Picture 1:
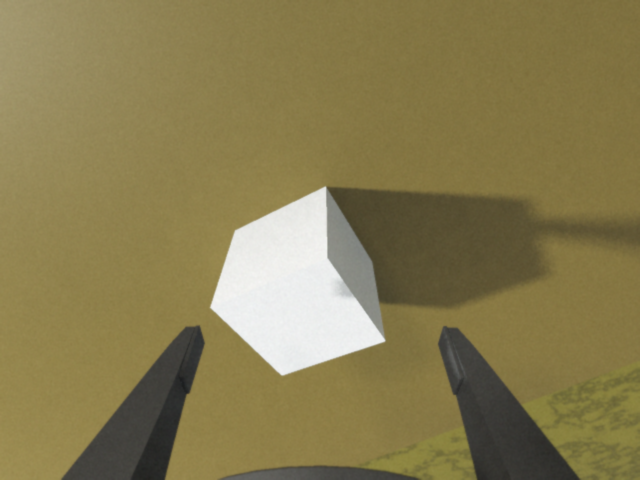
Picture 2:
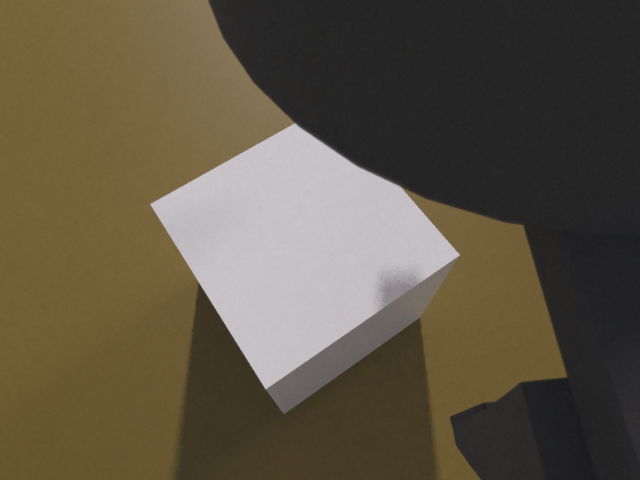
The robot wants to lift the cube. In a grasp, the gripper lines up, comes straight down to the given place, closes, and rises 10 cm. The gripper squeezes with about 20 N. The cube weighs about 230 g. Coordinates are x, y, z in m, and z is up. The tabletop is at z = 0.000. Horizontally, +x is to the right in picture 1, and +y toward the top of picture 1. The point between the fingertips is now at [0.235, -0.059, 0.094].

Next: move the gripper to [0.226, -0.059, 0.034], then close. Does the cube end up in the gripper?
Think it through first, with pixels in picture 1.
Open fingertips: [215, 242] and [393, 242]
Their height above the table: 0.034 m
Way in: clear.
The fingers overlap it by 0.030 m from their tips.
They meet a corner or a slope.
That's too steep for friction to hold.
Answer: No.

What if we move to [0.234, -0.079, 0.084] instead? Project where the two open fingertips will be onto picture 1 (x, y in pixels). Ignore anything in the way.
[214, 345] and [422, 346]

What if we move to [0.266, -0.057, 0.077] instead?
[286, 300] and [504, 301]

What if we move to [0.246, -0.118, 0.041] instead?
[262, 328] and [416, 328]

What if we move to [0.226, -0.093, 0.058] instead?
[214, 321] and [391, 322]

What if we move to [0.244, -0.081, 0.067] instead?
[245, 319] and [436, 320]

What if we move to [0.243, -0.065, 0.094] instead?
[225, 343] and [457, 344]

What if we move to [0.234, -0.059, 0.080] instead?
[209, 306] and [429, 307]
